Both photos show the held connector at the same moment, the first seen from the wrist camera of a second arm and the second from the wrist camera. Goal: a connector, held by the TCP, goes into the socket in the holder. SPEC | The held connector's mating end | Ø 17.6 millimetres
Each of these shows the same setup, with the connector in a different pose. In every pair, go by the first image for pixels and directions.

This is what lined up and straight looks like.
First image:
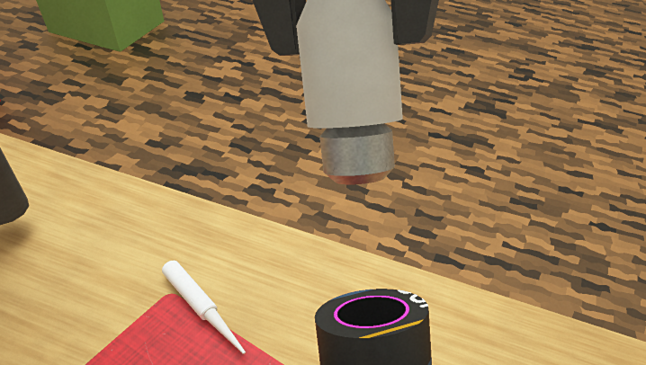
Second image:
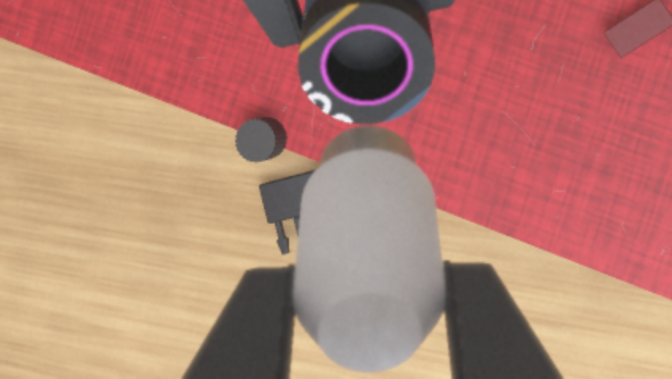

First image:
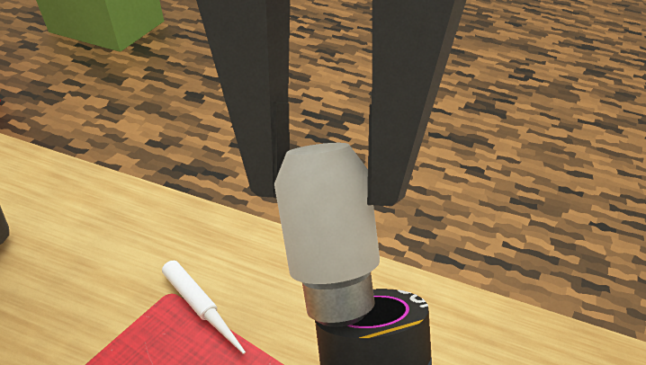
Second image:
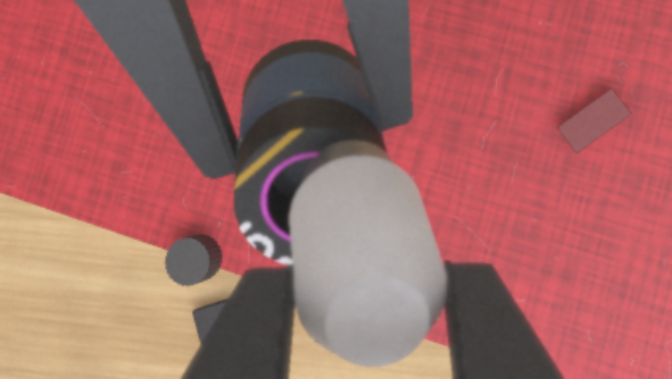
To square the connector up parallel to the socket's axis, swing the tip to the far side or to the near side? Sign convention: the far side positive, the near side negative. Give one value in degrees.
-1.3
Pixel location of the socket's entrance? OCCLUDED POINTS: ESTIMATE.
[371, 310]
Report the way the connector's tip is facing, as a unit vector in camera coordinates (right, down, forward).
[0.11, 0.95, 0.28]
